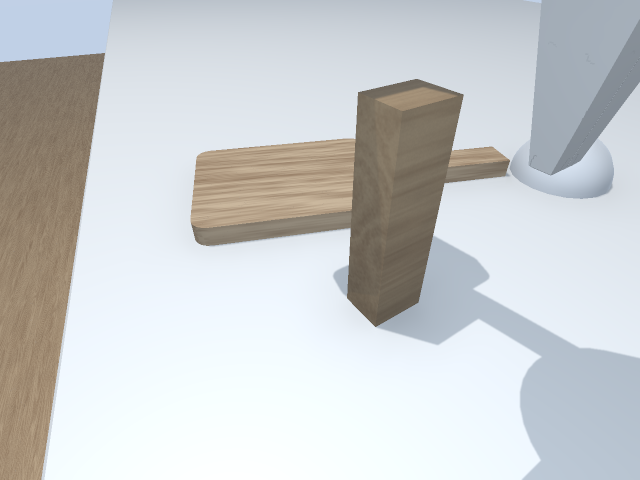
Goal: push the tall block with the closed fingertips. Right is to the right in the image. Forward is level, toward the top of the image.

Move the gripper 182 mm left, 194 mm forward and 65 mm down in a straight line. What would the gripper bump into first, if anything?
The tall block
